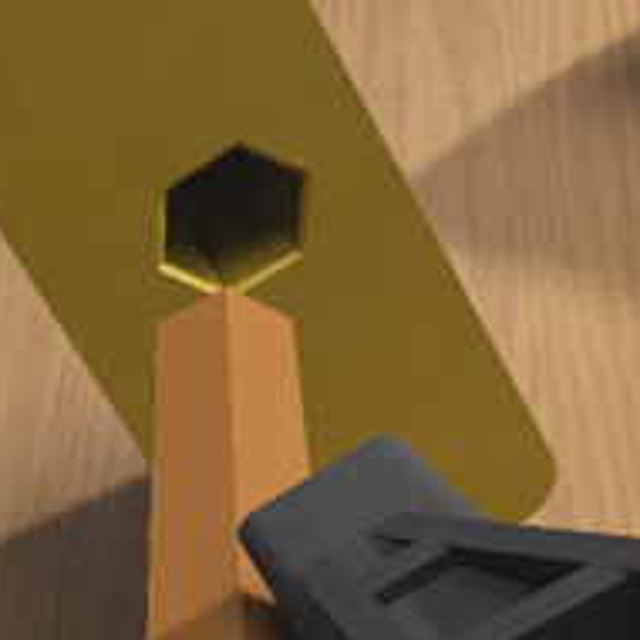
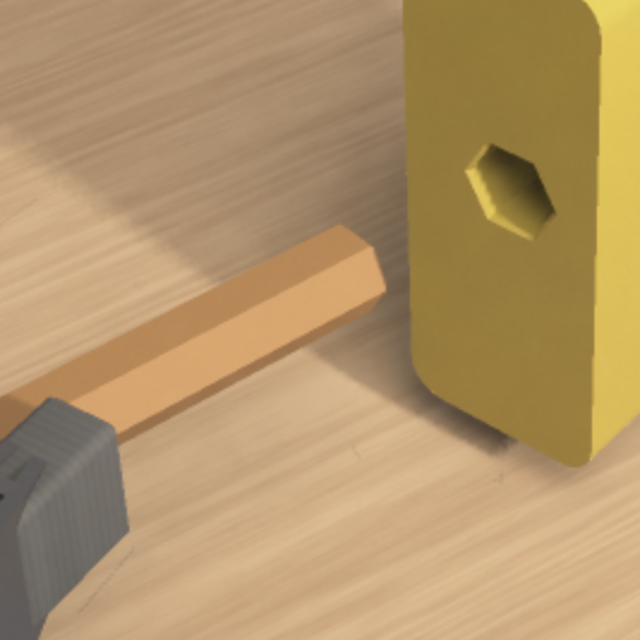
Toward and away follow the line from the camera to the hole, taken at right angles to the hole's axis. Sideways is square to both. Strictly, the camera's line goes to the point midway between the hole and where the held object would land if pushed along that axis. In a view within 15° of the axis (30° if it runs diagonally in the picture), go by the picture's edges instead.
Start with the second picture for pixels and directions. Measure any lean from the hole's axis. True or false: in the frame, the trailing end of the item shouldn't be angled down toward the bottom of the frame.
False
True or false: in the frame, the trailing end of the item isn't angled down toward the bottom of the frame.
True
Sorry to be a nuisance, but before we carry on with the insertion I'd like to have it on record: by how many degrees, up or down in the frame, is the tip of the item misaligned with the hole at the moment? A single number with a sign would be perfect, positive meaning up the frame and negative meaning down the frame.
-10°
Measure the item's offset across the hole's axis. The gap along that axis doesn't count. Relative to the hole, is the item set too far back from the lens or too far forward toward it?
Too far back from the lens, 3.9 mm.
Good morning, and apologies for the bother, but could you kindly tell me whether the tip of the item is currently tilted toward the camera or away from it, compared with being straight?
Toward
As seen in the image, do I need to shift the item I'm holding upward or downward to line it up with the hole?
downward
